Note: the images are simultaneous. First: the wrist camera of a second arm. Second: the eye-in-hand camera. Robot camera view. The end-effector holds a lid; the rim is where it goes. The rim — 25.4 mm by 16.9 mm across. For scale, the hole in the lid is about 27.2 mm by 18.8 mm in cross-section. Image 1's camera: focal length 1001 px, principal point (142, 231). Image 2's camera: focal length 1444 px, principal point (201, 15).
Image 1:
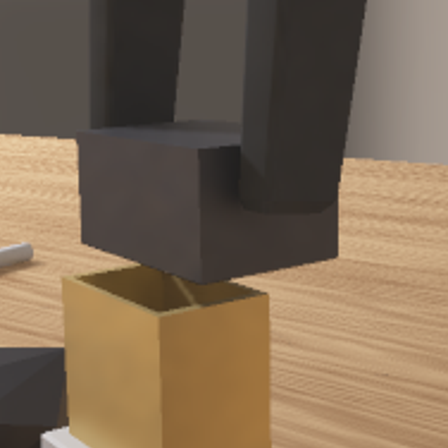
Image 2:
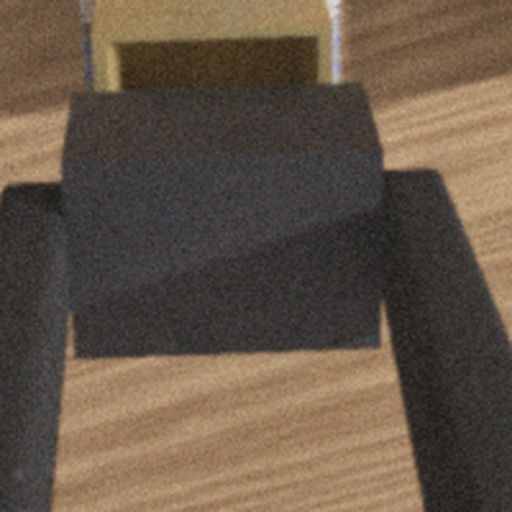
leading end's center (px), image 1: (203, 251)
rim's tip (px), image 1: (160, 284)
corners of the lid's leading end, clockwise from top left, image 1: (81, 244), (204, 225), (337, 259), (201, 286)
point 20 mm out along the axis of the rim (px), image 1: (155, 135)
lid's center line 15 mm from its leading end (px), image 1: (200, 142)
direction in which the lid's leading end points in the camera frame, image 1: [0.04, 0.98, 0.20]
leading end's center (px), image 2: (220, 179)
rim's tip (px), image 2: (214, 103)
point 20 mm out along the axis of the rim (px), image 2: (219, 191)
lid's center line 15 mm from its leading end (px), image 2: (224, 250)
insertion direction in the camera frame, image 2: [-0.01, -0.35, 0.94]
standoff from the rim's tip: 3.4 mm
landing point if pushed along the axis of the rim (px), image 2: (219, 165)
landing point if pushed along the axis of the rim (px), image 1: (203, 275)

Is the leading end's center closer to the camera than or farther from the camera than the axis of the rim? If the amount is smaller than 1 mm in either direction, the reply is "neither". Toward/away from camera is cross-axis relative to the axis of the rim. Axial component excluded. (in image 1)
farther

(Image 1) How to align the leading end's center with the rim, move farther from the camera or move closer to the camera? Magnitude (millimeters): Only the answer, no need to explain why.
closer, 4.3 mm

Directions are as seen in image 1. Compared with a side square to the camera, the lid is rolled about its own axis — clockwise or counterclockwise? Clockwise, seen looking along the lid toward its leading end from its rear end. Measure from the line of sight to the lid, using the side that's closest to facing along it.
counterclockwise

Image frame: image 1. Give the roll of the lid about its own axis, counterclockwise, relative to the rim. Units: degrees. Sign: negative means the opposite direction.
0
